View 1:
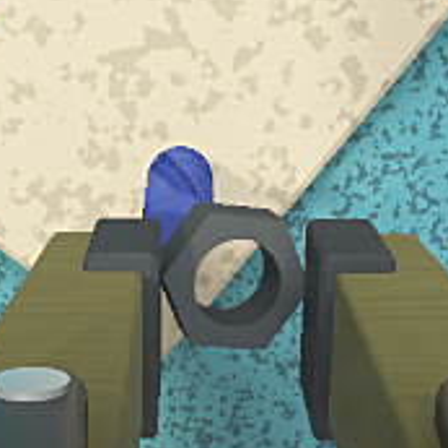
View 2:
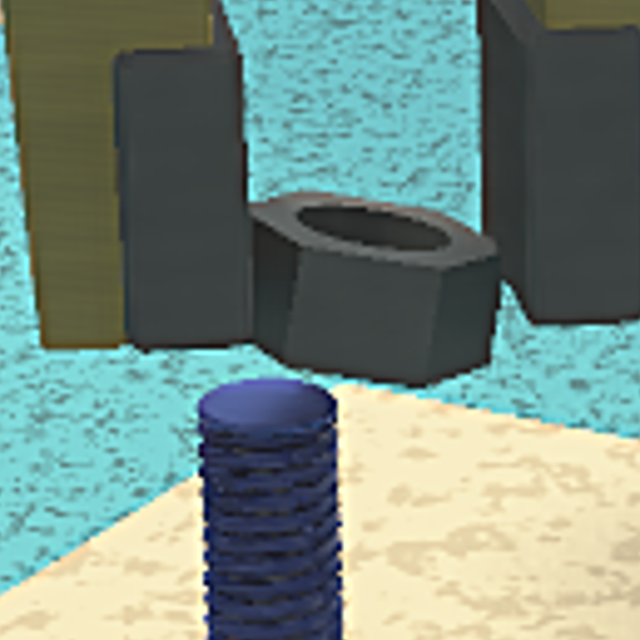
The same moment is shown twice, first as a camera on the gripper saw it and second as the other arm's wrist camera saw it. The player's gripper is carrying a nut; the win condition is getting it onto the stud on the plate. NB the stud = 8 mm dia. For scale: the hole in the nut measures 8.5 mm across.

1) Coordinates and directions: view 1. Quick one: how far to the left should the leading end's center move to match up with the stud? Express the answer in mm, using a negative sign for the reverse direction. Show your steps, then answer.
Leading end at (222, 267), stud at (178, 230)
Gap along the axis ≈ 3.9 mm
Pushed straight on, it lands at (221, 256)
Its miss has a component of 42.8 px to the right
Scale that way ≈ 9.68 px/mm
Offset = 42.8 / 9.68 = 4.4 mm
Answer: 4.4

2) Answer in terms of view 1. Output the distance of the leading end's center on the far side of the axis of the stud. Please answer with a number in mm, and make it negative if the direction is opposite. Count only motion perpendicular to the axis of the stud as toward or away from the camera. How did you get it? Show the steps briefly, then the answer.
View 1: leading end at (222, 267), stud at (178, 230)
View 2: leading end at (353, 348), stud at (266, 401)
Let g be the gap along the axis, d the offset away from view 1's camera, and s the offset to the right in view 1
s ≈ 4.4 mm
In view 1 it looks 3.6 mm out along the axis: 0.26 g + 0.96 d - 0.06 s = 3.6
In view 2 it looks 2.7 mm out along the axis: 0.93 g - 0.37 d + 0.04 s = 2.7
Solving: g = 3.9 mm, d = 3.0 mm
Answer: 3.0

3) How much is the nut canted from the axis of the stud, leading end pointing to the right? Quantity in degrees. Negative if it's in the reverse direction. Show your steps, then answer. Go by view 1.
Leading end at (222, 267)
10 mm back along its center line: (245, 291)
If it were straight, that would be at (224, 299)
The difference has a component of 21.0 px to the right
At about 10.68 px/mm, that's 21.0 / 10.68 = 2.0 mm
Its back end leans asin(2.0 / 10) = 12° that way, so its leading end points to the left
Answer: -12
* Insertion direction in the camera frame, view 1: [0.04, -0.42, 0.91]
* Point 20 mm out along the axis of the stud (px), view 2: (253, 50)
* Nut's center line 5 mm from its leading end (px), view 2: (368, 259)
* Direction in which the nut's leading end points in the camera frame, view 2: [-0.18, 0.94, 0.29]
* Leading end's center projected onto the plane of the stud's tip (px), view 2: (355, 414)
